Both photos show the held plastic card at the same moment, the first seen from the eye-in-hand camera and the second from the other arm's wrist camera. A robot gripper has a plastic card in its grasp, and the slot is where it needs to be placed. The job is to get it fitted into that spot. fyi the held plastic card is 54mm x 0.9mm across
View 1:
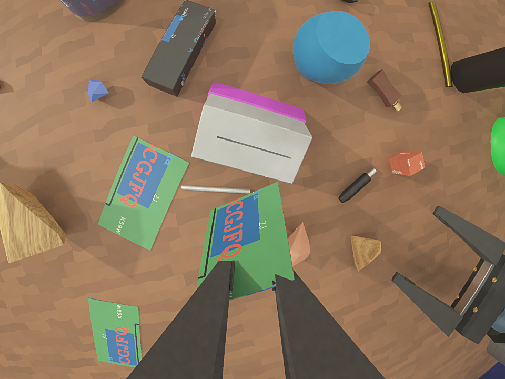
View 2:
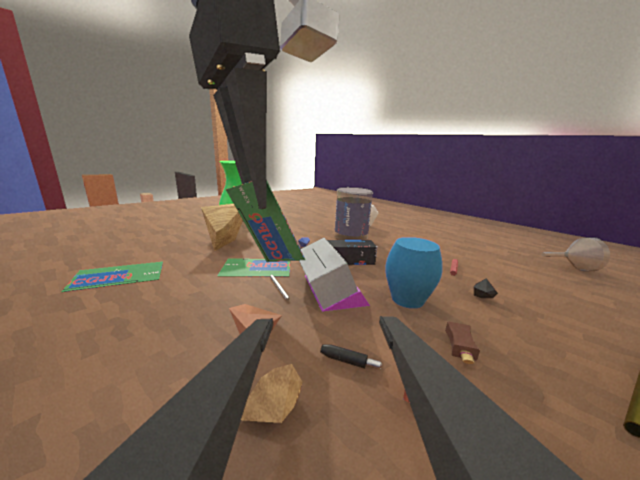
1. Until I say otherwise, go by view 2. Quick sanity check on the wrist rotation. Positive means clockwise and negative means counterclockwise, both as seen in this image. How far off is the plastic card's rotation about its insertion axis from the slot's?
-44°

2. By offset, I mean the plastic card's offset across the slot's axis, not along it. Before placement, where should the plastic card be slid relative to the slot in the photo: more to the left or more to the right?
It should be slid more to the right.

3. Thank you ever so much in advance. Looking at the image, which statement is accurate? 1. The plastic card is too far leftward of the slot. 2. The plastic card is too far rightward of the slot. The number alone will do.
1

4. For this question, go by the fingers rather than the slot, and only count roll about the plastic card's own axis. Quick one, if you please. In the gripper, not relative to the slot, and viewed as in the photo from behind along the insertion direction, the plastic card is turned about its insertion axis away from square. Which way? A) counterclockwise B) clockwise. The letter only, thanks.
A

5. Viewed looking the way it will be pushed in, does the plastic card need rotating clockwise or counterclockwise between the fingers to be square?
clockwise

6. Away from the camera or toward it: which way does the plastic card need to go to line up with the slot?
away

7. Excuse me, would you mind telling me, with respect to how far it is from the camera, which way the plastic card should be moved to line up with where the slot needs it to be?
Farther from the camera

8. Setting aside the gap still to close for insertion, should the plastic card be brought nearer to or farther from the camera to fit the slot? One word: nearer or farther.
farther
